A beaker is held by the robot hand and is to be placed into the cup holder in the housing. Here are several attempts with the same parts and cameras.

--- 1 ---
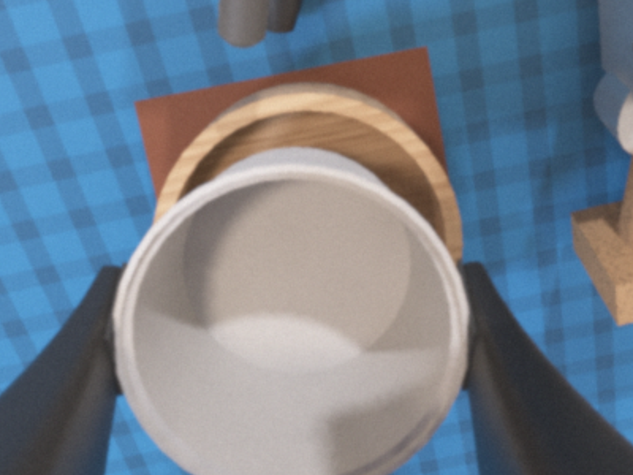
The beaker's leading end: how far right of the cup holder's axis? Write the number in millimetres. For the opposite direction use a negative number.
-2.1

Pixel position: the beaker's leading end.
(297, 263)

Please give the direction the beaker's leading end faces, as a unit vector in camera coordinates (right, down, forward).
[-0.03, -0.18, 0.98]

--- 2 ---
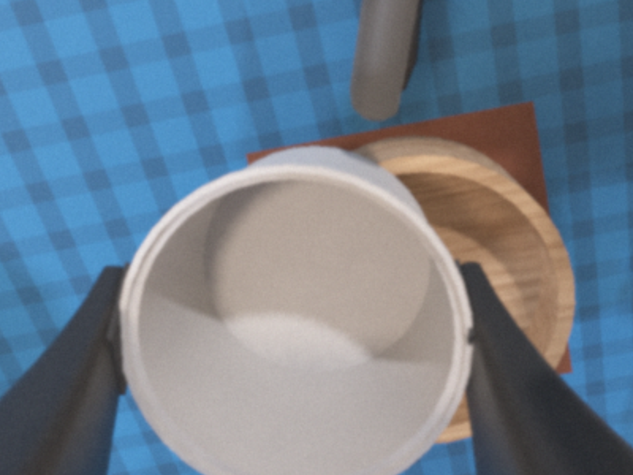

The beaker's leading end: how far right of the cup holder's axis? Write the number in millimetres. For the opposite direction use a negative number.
-21.4

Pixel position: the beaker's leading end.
(316, 263)

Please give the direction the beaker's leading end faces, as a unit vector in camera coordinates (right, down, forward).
[0.06, -0.19, 0.98]
